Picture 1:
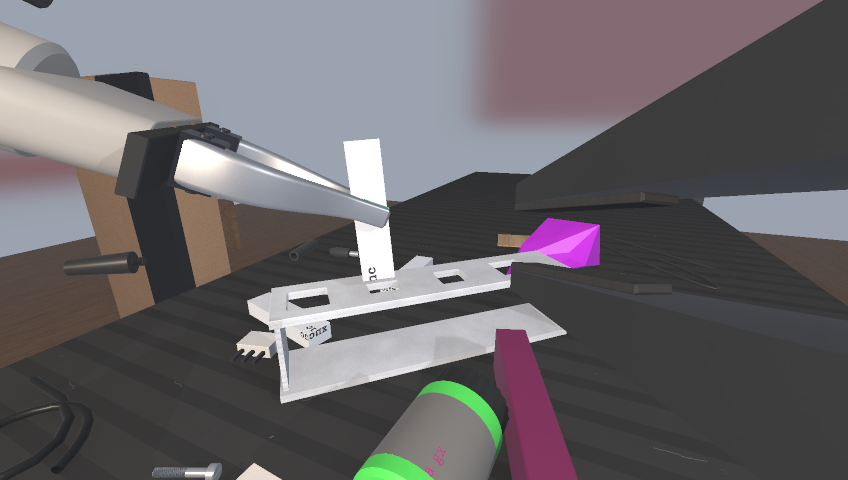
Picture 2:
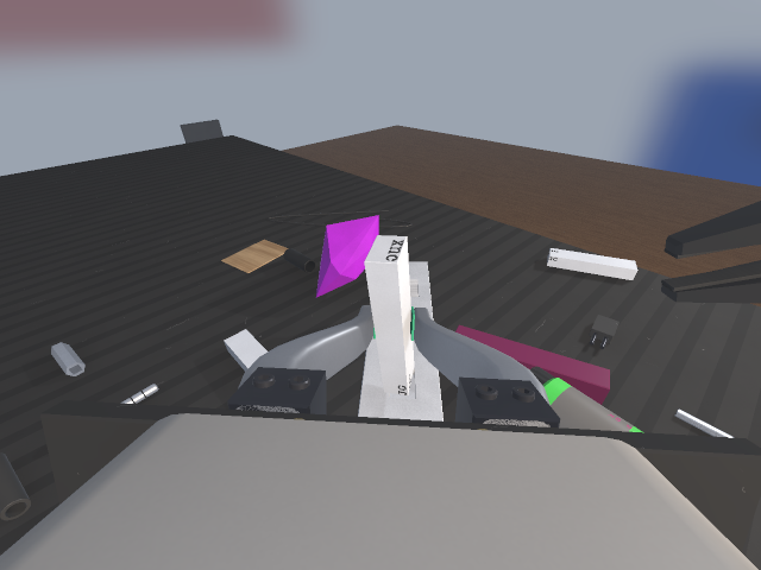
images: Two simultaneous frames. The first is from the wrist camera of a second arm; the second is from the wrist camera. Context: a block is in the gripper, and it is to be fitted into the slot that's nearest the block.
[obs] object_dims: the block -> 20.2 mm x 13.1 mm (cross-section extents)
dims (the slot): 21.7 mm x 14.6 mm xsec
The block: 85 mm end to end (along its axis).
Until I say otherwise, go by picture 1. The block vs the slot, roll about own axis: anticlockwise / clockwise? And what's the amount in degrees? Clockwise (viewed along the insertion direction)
clockwise, 11°
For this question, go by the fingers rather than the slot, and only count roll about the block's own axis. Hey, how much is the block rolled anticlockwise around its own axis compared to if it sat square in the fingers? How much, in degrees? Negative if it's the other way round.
-11
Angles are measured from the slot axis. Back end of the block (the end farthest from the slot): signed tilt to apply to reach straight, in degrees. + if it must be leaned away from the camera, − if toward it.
-3°
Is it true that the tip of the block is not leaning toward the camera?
No
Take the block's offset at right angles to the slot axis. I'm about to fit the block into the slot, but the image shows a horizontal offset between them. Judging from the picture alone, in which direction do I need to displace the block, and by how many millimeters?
Right, 3.5 mm.
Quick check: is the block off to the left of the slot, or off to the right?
It's off to the left.
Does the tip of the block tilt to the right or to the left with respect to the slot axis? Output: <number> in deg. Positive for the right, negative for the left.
4
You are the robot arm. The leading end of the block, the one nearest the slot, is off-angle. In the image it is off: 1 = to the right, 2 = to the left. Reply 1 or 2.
1
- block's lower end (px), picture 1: (378, 276)
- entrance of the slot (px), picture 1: (384, 286)
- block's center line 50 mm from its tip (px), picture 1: (369, 199)
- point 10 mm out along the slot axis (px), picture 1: (383, 272)
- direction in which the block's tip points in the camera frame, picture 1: [0.08, 0.96, 0.27]
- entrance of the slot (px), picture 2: (402, 382)
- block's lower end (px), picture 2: (399, 378)
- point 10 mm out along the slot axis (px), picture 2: (402, 371)
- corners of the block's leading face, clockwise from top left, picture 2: (392, 363), (414, 366), (408, 396), (384, 392)
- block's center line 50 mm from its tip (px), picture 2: (393, 313)
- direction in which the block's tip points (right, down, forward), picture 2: [0.10, 0.77, 0.63]
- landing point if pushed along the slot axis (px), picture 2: (399, 387)
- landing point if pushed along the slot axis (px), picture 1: (379, 286)
